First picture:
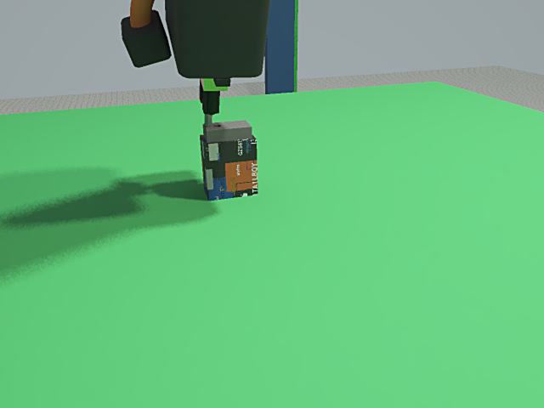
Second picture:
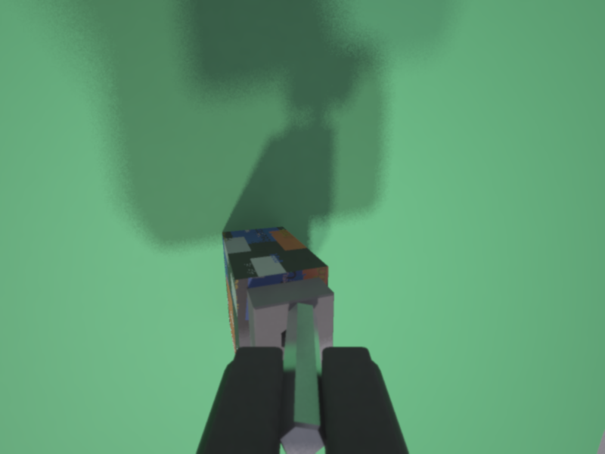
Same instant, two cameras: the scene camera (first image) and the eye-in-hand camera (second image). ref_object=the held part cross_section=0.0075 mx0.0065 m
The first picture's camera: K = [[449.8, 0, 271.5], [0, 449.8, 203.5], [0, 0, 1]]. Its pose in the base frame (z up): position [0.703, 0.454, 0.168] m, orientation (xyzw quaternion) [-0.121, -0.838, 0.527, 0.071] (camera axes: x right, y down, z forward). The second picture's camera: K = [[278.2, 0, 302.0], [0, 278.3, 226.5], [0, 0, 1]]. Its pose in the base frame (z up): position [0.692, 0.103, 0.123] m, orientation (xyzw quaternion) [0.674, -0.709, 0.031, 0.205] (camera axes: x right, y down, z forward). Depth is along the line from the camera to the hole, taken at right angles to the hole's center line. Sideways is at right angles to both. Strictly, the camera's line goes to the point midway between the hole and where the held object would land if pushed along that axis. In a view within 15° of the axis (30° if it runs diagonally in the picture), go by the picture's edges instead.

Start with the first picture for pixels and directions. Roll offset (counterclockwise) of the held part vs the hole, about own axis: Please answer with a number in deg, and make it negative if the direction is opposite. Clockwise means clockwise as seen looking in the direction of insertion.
18
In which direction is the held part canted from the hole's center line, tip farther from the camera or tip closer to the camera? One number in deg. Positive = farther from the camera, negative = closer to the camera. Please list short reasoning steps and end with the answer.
If it were straight, the held part would be seen about 74° from end-on
It's seen about 56° from end-on
Its back end leans 74 - 56 = 18° closer to the camera, so its tip points farther from the camera
Final answer: 18
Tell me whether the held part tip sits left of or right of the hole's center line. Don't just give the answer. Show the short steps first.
Tip at (208, 124), hole at (216, 125)
Gap along the axis ≈ 1.1 mm
Pushed straight in, it lands at (208, 126)
Its miss has a component of 8.5 px left
Scale that way ≈ 1.19 px/mm
Offset = 8.5 / 1.19 = 7.1 mm
Final answer: left
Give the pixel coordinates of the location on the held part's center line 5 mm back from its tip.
(208, 119)
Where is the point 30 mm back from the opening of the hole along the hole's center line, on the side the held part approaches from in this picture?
(214, 90)
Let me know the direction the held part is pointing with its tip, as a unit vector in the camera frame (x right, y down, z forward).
[-0.12, 0.72, 0.69]
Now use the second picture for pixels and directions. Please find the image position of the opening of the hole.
(294, 337)
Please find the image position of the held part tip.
(302, 314)
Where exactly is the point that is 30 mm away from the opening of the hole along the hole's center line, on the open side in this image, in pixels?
(350, 447)
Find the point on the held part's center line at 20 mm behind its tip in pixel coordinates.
(302, 378)
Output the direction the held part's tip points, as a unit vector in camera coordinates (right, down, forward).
[0.00, -0.29, 0.96]
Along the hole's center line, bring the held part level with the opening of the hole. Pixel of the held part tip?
(301, 311)
